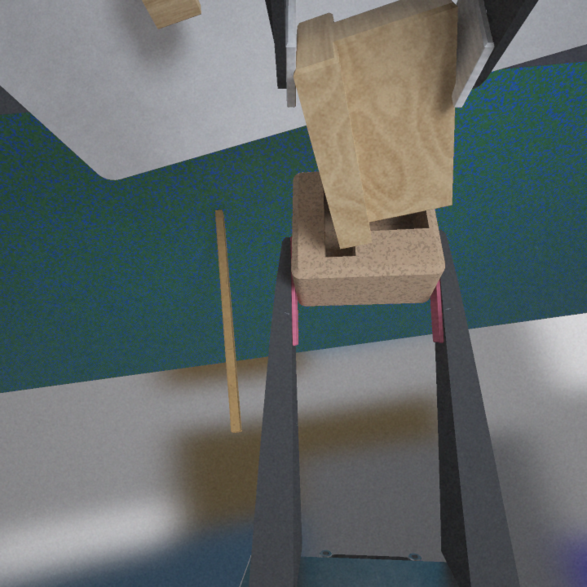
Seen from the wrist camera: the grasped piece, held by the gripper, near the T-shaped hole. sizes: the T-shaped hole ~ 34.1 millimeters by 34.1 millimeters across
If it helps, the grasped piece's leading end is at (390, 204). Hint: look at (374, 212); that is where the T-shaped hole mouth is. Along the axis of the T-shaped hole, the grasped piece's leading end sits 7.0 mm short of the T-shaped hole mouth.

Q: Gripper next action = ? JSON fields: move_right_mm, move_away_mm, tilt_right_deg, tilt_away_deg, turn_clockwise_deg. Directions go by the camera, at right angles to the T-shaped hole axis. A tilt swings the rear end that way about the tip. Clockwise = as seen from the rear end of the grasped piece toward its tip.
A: {"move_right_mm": -4.7, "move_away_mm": 1.7, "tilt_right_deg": 14, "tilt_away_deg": -11, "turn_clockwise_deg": 2}
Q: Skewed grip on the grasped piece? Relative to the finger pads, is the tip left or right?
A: right
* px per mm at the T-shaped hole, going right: 3.0
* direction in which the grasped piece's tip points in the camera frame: [0.29, 0.62, 0.73]
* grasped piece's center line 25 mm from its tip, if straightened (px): (402, 141)
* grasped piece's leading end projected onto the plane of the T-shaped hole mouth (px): (387, 217)
